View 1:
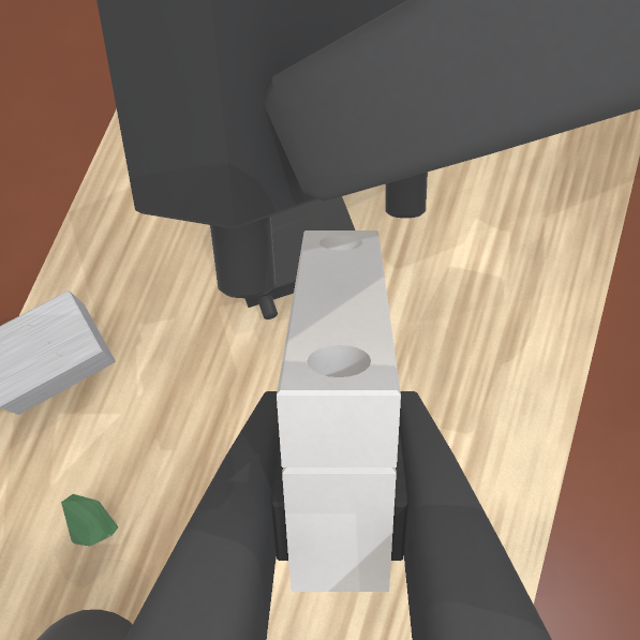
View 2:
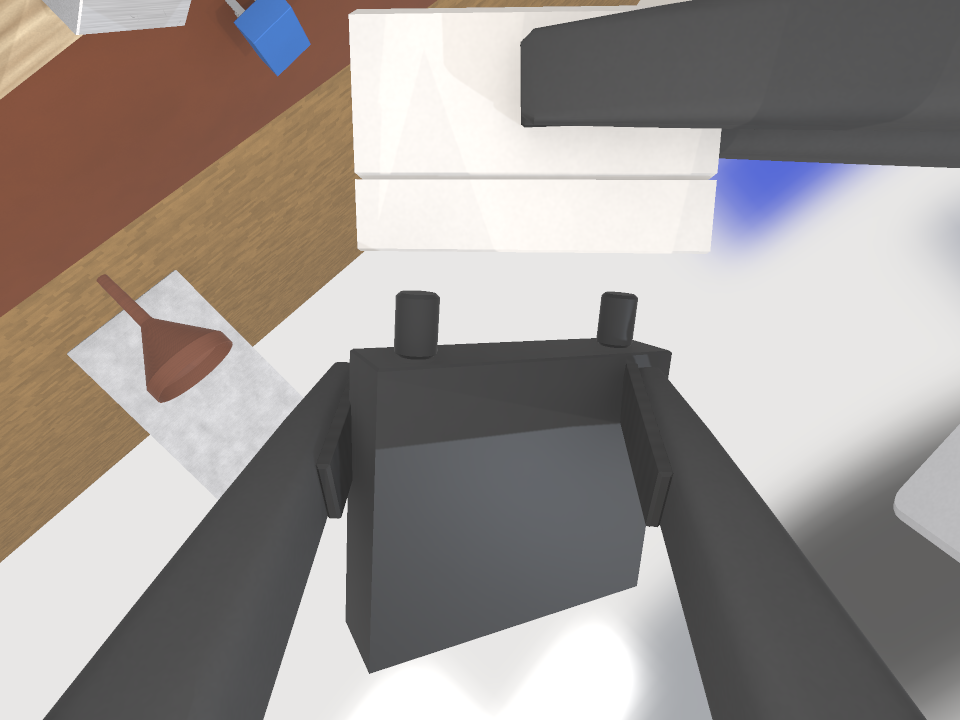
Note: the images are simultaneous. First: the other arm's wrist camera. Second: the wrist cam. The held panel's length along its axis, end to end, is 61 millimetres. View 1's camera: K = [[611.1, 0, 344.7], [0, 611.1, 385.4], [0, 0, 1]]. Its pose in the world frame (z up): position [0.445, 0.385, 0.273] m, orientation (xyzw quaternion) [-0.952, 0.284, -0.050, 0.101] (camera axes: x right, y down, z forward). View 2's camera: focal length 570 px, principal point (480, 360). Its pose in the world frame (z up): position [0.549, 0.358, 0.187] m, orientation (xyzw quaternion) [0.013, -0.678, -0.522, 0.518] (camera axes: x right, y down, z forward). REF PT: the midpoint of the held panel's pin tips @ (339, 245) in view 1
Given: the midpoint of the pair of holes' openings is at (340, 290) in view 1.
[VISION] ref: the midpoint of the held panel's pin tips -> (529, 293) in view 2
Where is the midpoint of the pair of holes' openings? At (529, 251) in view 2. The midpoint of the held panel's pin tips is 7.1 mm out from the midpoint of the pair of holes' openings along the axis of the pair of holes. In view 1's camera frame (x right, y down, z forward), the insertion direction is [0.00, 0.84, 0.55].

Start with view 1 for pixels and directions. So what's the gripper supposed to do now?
Swing the held panel's back end 4° towards the camera, pivoting on its leading end. Turn it 32° counterclockwise, as seen from its back end. Then slide it straight in.

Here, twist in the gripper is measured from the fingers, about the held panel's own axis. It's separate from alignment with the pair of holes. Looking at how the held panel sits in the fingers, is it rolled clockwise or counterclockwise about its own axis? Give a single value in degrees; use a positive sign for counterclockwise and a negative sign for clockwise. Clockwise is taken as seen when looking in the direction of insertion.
-31
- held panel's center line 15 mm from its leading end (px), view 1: (337, 132)
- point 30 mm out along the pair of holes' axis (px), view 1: (339, 65)
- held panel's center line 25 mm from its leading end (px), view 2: (517, 430)
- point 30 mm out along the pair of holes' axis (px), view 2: (525, 420)
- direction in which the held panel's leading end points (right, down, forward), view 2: [0.07, -0.97, -0.23]
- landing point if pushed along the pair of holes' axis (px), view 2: (530, 251)
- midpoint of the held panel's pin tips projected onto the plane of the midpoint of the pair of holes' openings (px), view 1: (340, 290)

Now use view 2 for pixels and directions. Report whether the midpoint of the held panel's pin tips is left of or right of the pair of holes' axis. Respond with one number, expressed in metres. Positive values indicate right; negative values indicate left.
0.0001
